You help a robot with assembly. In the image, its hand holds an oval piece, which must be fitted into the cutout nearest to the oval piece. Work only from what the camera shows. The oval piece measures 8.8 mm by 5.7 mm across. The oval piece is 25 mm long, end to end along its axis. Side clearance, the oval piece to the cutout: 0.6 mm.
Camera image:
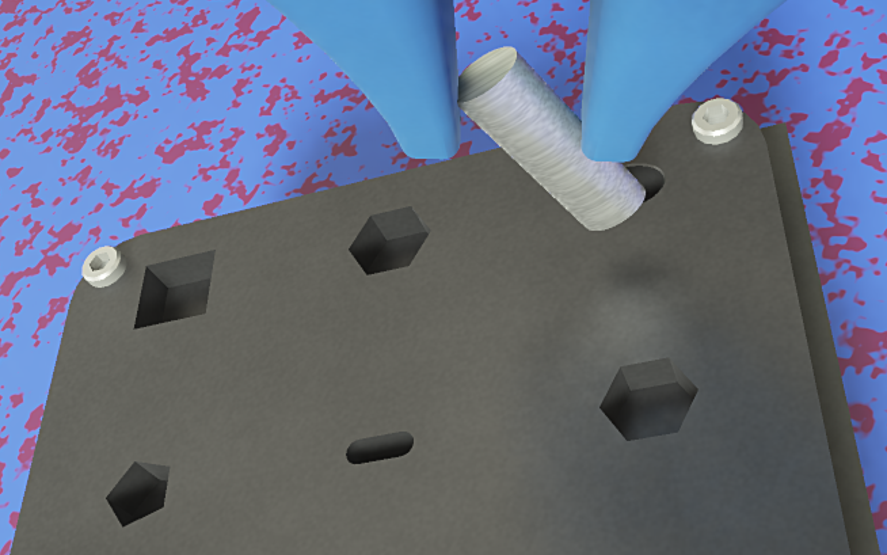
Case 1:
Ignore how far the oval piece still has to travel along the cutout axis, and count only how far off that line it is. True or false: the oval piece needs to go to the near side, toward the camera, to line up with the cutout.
False
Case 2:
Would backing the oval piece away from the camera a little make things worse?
No
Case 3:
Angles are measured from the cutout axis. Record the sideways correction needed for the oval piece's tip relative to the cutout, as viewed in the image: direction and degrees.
Left, 19°
